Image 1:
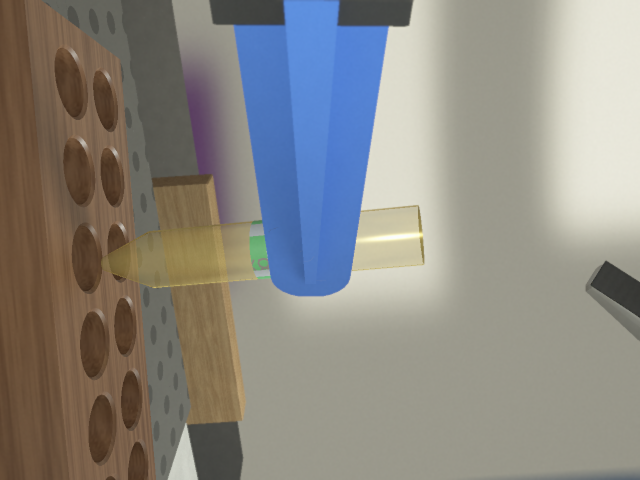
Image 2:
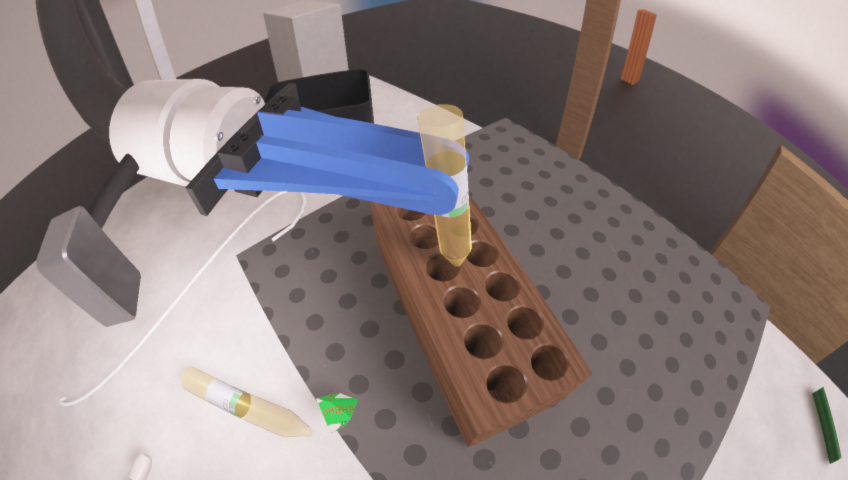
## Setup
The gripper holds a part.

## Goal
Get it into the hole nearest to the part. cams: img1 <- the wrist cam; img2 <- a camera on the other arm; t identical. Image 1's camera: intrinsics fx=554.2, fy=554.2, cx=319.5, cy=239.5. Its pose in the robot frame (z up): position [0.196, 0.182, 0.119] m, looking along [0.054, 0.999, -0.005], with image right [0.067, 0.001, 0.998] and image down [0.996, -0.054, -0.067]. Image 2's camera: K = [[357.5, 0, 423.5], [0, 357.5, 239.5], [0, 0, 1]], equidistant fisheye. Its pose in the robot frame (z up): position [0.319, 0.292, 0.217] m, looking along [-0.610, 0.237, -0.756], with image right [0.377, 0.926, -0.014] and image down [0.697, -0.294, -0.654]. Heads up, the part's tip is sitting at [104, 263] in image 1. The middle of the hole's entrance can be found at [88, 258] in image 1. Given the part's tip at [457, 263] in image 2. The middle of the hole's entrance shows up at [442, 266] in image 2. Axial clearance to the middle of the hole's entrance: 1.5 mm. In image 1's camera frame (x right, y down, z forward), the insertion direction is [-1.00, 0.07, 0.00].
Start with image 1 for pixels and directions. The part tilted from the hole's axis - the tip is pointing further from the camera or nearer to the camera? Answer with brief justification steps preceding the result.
If it were straight, the part would be seen about 68° from end-on
It's seen about 61° from end-on
Its rear end leans 68 - 61 = 7° nearer to the camera, so its tip points further from the camera
So: further
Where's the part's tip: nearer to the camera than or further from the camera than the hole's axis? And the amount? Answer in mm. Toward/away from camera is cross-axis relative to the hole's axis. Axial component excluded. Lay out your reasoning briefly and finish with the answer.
Image 1: tip at [104, 263], hole at [88, 258]
Image 2: tip at [457, 263], hole at [442, 266]
Let g be the gap along the axis, d the offset away from image 1's camera, and s the offset downward in image 1
s ≈ 2.1 mm
In image 1 it looks 4.7 mm out along the axis: 0.92 g + 0.39 d = 4.7
In image 2 it looks 8.7 mm across the axis (right is positive): 0.92 d + 0.38 s = 8.7
Solving: g = 1.5 mm, d = 8.6 mm
So: further, 8.6 mm
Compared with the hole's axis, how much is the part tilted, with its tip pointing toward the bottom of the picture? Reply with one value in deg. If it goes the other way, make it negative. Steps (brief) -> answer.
Tip at [104, 263]
50 mm back along its center line: [259, 249]
If it were straight, that would be at [263, 253]
The difference has a component of 3.8 px toward the top of the picture
At about 3.24 px/mm, that's 3.8 / 3.24 = 1.2 mm
Its rear end leans asin(1.2 / 50) = 1° that way, so its tip points toward the bottom of the picture
So: +1
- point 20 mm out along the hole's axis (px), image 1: [154, 253]
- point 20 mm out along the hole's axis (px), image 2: [443, 244]
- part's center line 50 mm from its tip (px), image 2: [450, 202]
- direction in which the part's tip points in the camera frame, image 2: [0.14, 0.64, 0.76]
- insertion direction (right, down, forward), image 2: [0.01, 0.65, 0.76]
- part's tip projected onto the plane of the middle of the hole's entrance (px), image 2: [457, 265]
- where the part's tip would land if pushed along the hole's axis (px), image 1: [100, 264]
